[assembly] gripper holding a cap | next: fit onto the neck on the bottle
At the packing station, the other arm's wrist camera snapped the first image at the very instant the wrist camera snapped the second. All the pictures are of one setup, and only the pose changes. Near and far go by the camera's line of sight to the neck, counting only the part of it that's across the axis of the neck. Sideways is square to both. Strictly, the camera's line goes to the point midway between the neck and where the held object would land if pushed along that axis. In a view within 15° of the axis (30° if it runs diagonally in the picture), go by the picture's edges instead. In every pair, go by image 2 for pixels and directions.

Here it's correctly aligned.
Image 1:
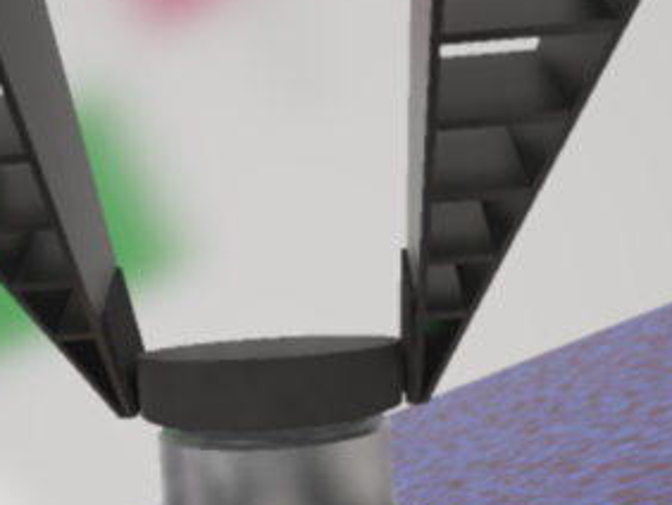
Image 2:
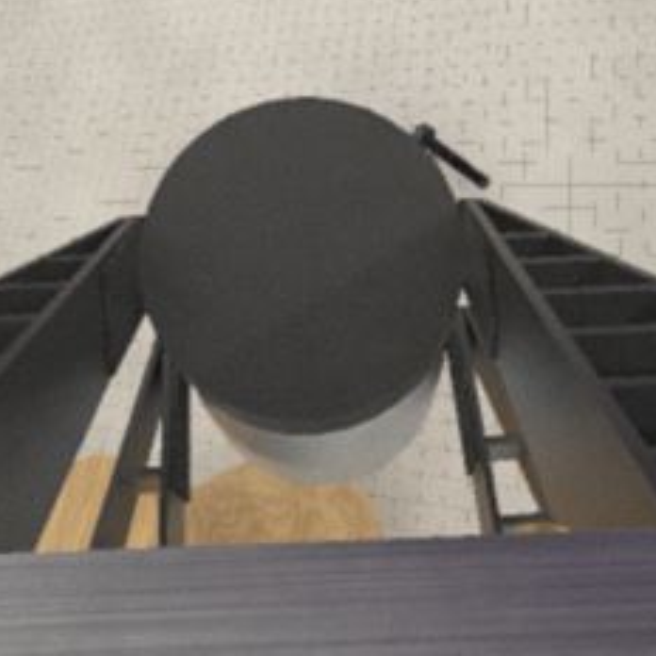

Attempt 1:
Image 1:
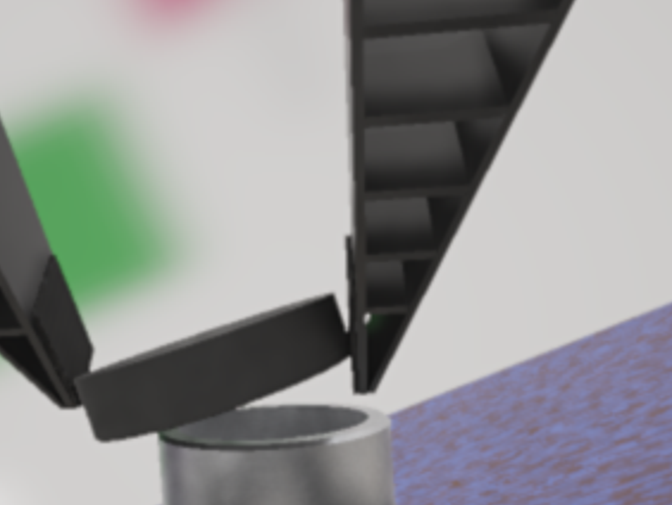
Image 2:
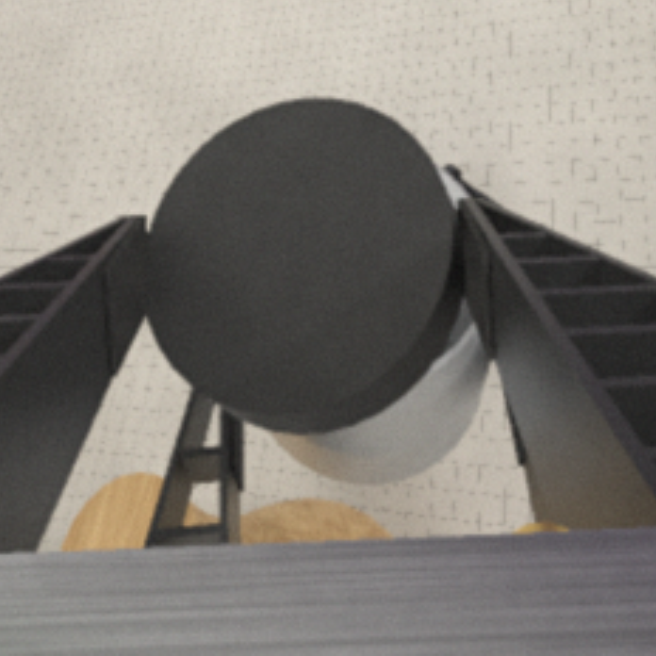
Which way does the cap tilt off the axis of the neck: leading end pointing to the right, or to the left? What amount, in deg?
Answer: right, 15°
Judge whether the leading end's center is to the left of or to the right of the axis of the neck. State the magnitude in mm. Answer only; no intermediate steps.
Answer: left, 8.6 mm
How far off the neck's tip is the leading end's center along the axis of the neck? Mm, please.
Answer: 6.8 mm

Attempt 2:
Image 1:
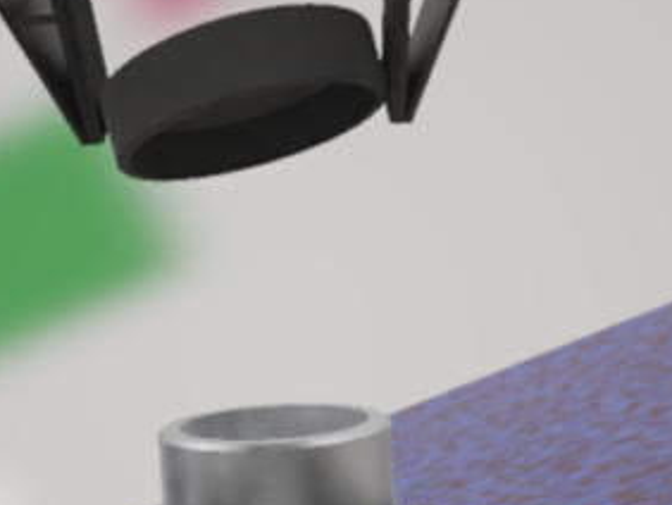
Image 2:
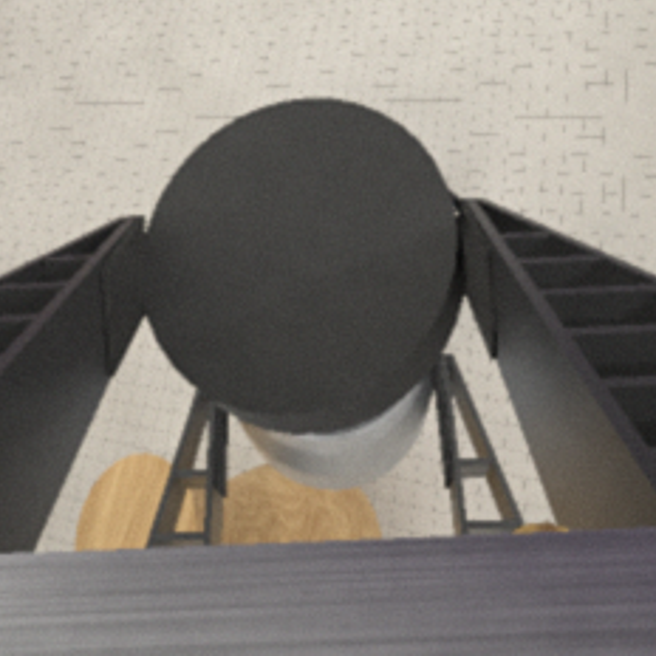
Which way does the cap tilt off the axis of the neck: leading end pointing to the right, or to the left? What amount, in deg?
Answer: right, 12°
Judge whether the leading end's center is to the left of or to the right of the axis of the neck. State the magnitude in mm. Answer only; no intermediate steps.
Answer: right, 0.1 mm
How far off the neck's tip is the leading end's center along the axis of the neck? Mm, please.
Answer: 55.3 mm

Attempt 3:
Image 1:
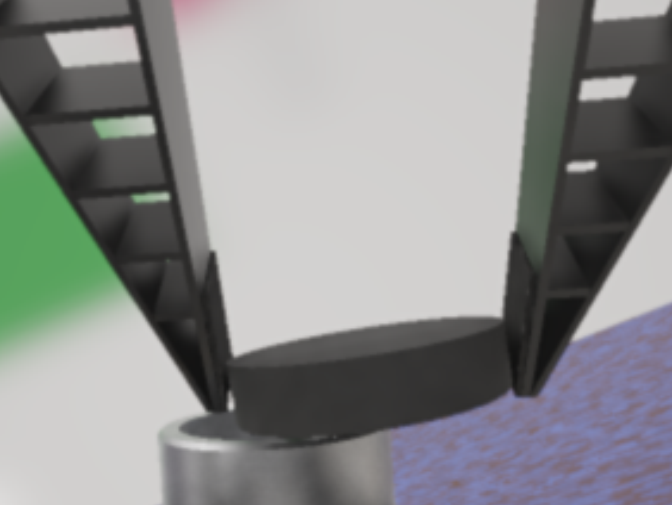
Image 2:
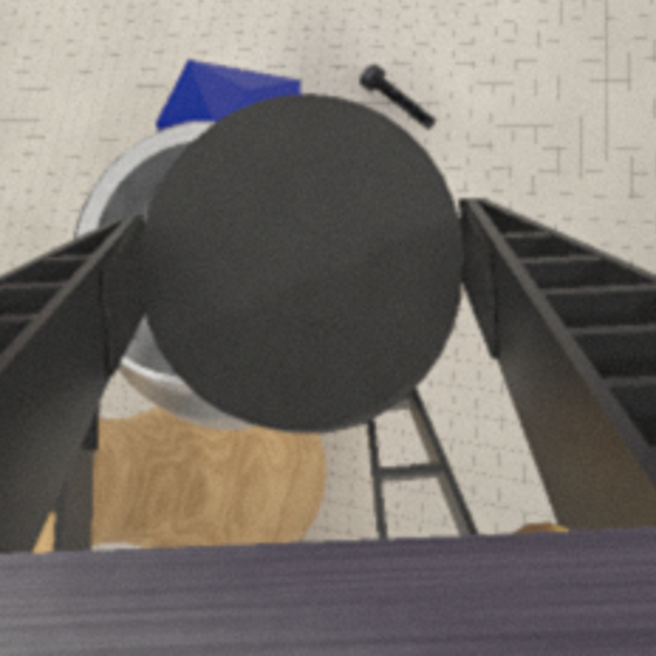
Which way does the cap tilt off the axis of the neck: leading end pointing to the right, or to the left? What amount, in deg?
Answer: right, 6°
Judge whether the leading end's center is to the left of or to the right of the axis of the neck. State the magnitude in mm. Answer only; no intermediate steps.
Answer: right, 16.0 mm
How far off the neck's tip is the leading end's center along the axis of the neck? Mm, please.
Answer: 3.8 mm

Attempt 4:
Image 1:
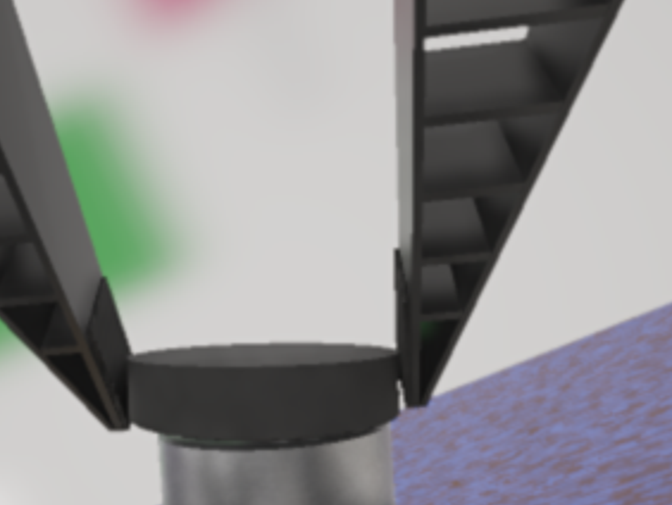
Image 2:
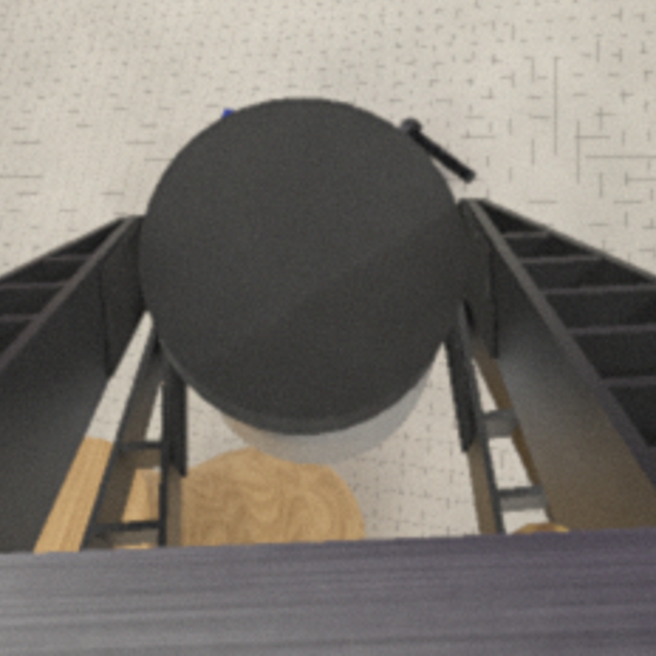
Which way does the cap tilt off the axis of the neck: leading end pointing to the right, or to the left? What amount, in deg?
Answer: left, 2°
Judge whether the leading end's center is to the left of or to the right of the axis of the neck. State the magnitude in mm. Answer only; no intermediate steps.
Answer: left, 1.4 mm
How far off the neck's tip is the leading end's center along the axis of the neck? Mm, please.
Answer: 2.1 mm
